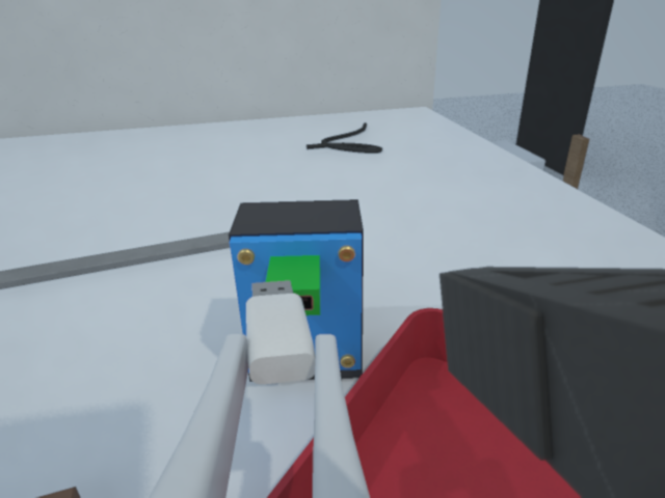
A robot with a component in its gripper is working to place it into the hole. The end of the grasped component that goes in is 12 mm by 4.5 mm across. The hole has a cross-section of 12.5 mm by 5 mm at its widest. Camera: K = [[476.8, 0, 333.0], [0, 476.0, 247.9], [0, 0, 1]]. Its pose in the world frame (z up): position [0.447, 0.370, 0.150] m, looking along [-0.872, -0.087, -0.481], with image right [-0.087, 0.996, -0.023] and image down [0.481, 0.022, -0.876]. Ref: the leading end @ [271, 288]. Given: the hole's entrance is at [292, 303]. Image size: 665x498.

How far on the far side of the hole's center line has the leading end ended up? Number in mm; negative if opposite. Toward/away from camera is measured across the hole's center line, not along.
-6.5
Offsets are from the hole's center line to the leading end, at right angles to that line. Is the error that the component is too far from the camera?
No
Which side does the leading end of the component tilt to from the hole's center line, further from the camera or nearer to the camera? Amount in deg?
further, 9°
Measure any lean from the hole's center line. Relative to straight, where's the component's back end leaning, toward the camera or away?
It's leaning toward the camera.
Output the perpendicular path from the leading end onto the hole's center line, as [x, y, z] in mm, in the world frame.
[-0.6, 6.0, -7.7]
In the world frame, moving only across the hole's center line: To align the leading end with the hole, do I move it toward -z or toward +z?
-z
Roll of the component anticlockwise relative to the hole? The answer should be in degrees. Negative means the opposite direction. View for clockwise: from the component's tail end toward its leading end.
-3
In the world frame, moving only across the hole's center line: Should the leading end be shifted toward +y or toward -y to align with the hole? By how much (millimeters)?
+y, 6.0 mm
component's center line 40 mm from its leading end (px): [282, 360]
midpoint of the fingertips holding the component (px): [281, 350]
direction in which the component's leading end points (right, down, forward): [-0.18, -0.36, 0.92]
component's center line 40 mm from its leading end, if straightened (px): [256, 380]
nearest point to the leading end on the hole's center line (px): [292, 307]
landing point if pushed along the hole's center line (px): [272, 284]
